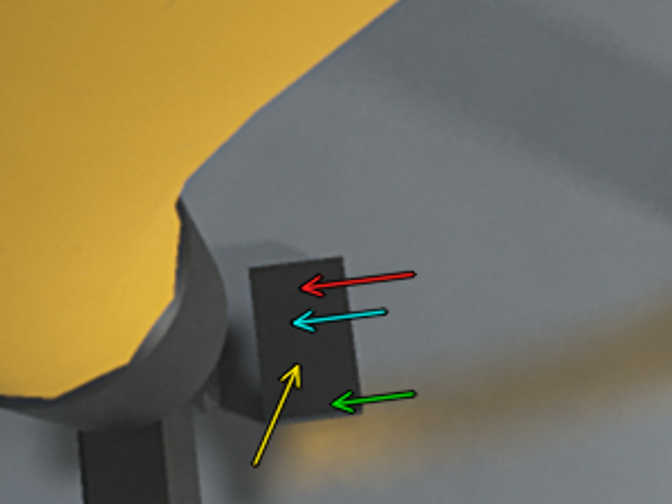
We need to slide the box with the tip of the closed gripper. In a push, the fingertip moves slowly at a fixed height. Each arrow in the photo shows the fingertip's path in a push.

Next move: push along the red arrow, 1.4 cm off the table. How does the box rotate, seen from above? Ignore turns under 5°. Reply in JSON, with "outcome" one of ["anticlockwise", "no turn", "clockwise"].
{"outcome": "anticlockwise"}
